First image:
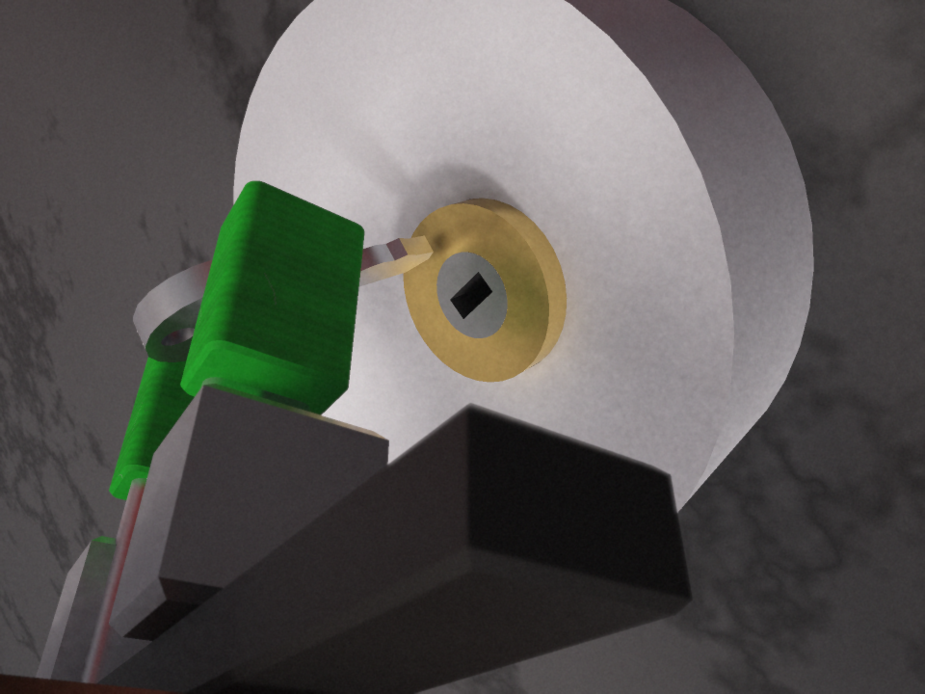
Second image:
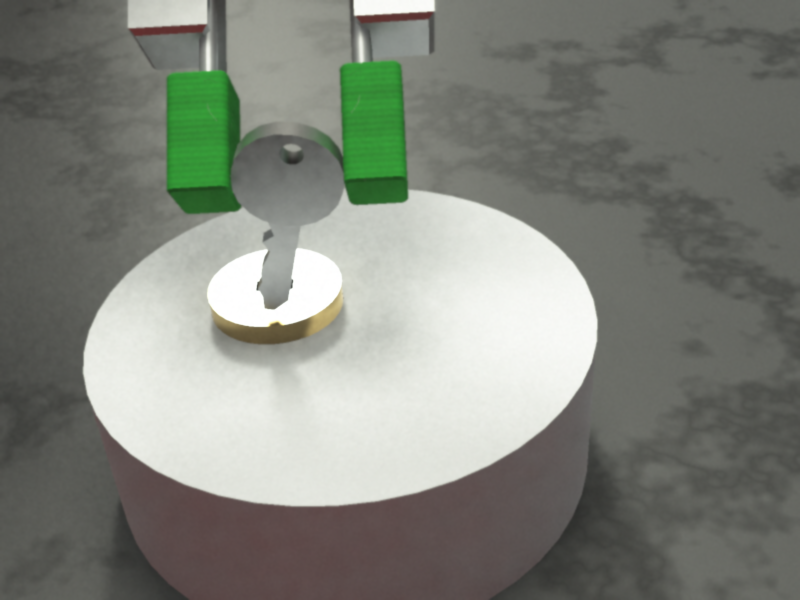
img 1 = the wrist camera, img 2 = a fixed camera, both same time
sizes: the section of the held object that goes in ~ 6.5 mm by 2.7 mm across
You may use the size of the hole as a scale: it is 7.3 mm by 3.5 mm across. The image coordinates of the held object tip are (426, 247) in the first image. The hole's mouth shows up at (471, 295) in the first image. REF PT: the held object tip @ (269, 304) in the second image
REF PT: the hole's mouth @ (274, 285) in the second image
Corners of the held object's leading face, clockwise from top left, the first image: (424, 235), (433, 251), (428, 258), (419, 242)
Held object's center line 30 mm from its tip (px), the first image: (219, 308)
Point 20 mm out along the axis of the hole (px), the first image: (369, 338)
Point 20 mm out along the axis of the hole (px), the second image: (260, 196)
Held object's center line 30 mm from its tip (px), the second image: (288, 175)
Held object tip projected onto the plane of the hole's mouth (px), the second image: (271, 313)
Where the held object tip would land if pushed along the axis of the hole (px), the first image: (435, 244)
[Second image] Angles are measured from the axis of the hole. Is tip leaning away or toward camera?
away
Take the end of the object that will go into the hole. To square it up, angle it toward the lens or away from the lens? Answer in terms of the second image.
Toward the lens
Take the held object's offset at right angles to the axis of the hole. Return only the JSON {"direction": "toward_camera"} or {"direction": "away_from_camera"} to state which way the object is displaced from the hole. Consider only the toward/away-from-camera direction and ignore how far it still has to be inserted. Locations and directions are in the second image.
{"direction": "toward_camera"}
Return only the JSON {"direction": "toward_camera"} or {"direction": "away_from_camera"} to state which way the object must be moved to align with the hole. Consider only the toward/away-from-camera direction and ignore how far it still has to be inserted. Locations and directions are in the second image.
{"direction": "away_from_camera"}
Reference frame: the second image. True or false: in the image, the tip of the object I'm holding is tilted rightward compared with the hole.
False
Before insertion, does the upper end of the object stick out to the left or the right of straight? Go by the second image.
right
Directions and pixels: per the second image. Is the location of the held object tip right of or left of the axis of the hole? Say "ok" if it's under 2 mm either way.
ok
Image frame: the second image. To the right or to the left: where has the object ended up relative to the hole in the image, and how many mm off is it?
To the left, 1.5 mm
